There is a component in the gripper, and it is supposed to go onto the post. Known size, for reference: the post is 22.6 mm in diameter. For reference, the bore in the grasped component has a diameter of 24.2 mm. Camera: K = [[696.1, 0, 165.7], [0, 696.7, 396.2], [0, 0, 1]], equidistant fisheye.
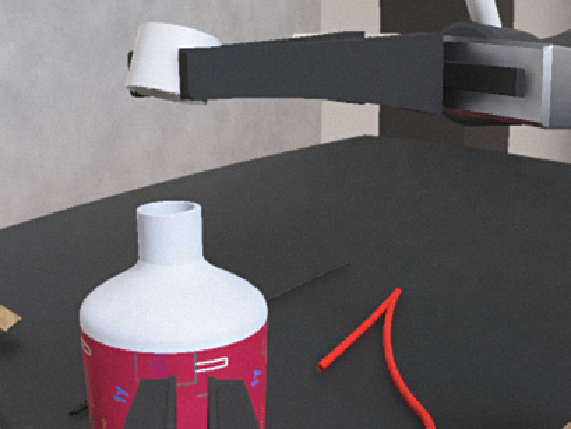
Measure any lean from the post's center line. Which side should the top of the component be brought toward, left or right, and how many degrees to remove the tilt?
Left, 15°
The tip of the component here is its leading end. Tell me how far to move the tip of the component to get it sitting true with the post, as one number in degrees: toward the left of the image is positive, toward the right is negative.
-15°
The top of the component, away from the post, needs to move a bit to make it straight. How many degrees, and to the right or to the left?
15° to the left
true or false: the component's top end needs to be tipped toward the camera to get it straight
true
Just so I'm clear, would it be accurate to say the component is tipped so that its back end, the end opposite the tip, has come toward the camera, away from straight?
No
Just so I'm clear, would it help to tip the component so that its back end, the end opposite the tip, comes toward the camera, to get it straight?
Yes
